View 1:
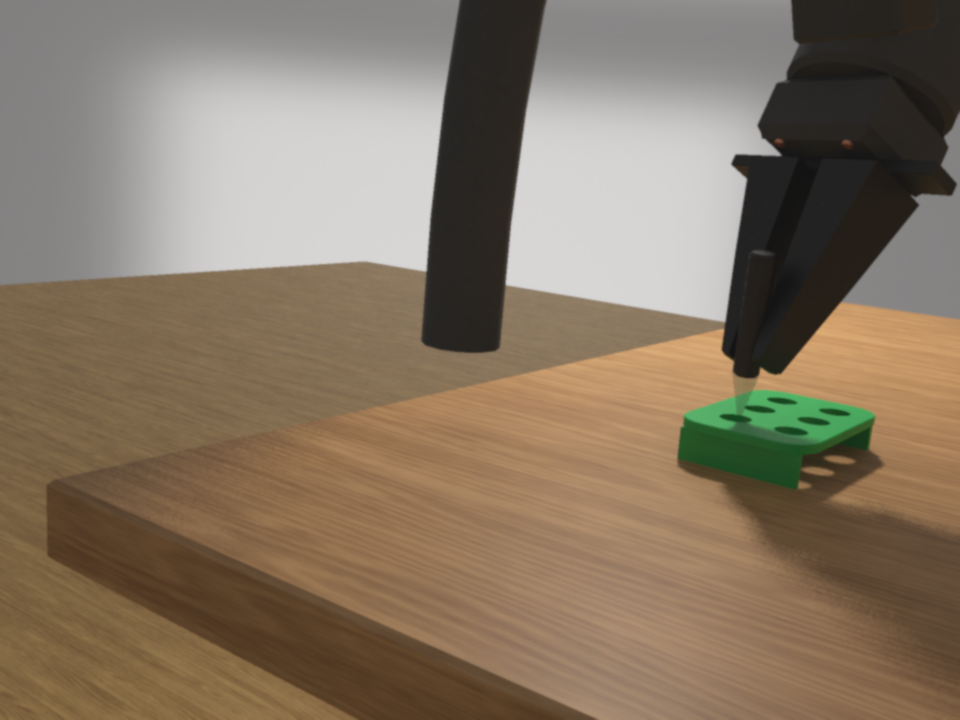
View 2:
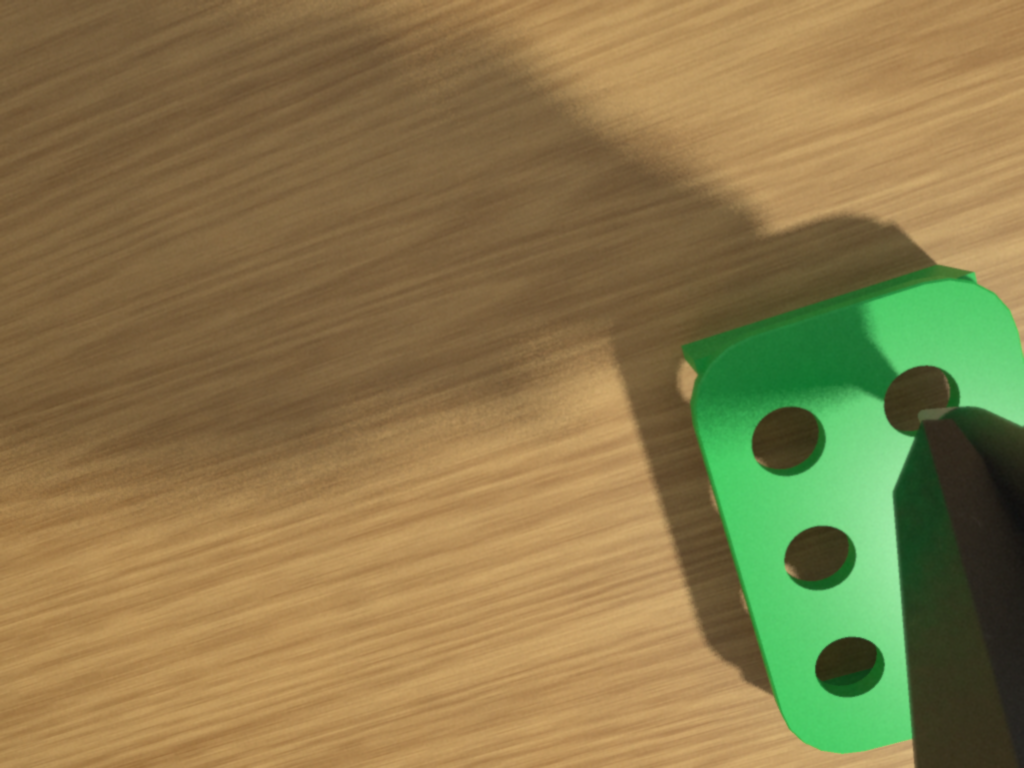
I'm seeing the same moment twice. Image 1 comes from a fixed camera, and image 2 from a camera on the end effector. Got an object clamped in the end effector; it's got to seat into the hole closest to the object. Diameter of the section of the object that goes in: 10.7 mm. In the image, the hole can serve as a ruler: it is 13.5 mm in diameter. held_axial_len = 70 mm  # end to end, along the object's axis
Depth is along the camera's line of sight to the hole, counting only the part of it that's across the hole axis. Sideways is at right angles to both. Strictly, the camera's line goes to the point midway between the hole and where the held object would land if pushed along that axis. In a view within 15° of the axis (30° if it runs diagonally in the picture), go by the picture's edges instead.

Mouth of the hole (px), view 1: (735, 418)
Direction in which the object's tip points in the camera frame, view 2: [0.13, -0.17, 0.98]
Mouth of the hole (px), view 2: (921, 401)
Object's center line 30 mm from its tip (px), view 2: (1000, 459)
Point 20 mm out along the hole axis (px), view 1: (741, 371)
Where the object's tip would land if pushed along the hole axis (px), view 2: (920, 413)
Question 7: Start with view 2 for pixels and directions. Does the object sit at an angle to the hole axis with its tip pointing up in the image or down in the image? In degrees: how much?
Down, 1°
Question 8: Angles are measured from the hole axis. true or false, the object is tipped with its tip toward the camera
false
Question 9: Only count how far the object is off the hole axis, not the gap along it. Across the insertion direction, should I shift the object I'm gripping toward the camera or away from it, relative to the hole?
I should shift it toward the camera.
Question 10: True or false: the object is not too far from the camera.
False
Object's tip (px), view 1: (739, 414)
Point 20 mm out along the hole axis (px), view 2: (980, 435)
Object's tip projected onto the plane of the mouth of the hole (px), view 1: (739, 417)
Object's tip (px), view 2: (924, 415)
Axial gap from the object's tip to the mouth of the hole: 1 mm
